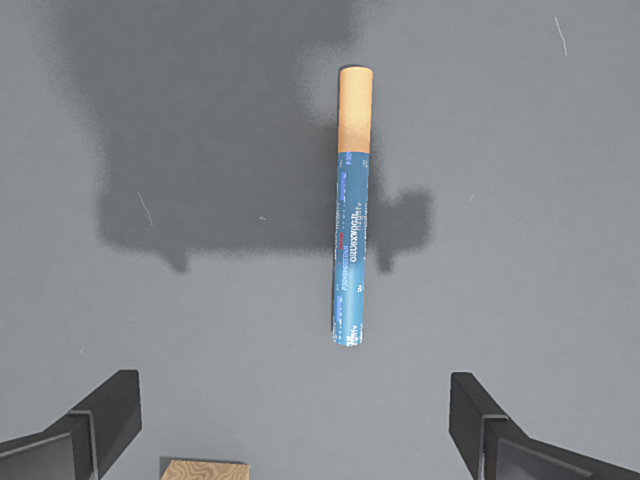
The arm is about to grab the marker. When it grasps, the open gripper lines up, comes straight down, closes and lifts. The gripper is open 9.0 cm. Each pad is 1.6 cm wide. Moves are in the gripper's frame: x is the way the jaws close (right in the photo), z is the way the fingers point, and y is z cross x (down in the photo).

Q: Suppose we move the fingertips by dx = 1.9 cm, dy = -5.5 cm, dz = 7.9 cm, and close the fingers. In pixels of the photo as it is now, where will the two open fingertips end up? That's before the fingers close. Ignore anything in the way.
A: (255, 206) and (436, 206)

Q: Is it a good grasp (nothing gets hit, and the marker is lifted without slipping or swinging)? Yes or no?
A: No
